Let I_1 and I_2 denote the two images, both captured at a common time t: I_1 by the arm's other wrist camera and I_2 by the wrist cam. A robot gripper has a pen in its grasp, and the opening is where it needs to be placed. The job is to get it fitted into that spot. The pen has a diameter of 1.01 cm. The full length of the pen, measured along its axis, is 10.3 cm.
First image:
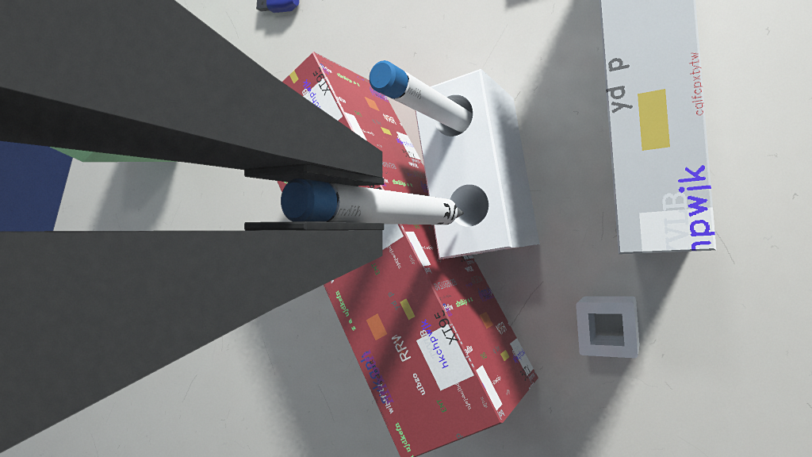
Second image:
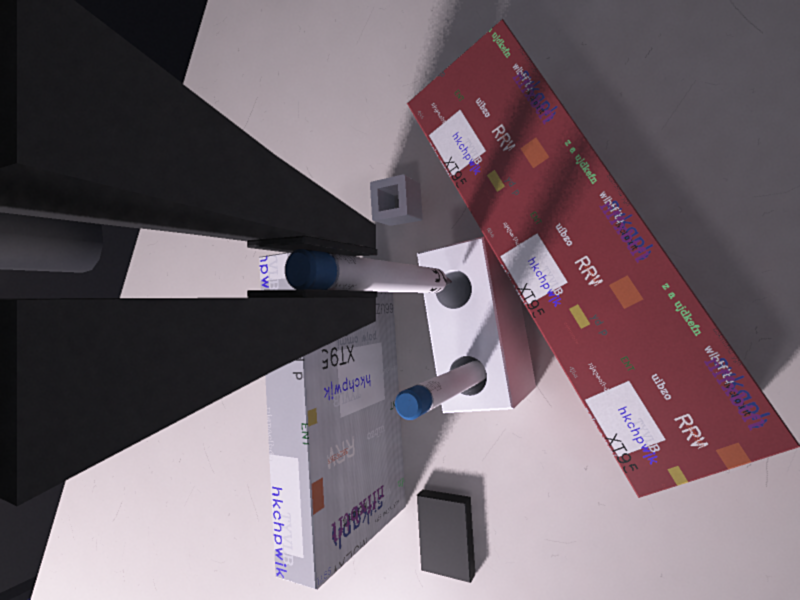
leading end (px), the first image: (462, 213)
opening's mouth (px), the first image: (468, 205)
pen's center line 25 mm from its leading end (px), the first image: (438, 211)
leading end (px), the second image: (451, 281)
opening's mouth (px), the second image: (453, 289)
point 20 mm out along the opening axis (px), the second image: (436, 288)
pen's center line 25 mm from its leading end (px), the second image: (428, 279)
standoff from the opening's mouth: 4.7 mm
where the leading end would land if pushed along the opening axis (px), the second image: (454, 281)
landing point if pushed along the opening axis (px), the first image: (466, 213)
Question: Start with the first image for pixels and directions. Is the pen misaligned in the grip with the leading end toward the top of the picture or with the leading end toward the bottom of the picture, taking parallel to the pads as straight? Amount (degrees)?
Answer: 0°
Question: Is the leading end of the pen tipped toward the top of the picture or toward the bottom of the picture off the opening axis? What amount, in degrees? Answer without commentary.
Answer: 0°
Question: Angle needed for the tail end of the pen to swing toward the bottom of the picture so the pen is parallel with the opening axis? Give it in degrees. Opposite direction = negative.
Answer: 0
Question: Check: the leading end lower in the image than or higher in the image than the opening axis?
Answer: lower
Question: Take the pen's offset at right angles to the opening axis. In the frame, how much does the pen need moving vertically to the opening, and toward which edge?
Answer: 3.5 mm, toward the top edge
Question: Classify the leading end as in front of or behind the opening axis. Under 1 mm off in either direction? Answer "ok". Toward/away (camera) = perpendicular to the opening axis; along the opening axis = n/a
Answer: ok
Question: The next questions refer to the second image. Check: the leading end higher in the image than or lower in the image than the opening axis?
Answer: higher
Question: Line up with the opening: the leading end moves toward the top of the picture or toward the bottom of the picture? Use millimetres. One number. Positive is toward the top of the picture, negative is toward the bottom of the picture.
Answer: -3.5
